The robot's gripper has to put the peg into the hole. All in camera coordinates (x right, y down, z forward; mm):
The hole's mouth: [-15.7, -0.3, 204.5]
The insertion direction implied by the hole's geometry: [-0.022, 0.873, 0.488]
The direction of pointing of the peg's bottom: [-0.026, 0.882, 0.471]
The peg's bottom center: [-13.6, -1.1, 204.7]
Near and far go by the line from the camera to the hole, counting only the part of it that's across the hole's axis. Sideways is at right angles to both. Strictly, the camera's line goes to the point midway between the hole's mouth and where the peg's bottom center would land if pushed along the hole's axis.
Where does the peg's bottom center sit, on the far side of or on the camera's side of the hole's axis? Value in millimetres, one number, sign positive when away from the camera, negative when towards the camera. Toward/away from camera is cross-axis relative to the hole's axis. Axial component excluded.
0.4
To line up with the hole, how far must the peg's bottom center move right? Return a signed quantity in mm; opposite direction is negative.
-2.2
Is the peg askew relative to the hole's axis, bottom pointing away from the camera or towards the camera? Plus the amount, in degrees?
towards, 1.1 degrees
